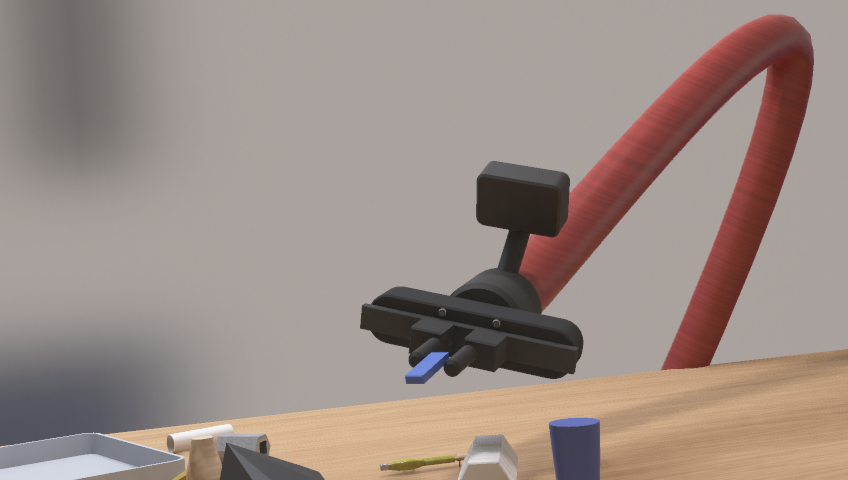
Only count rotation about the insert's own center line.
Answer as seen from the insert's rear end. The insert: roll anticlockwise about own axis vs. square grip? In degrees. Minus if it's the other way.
-14
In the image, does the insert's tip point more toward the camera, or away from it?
Toward
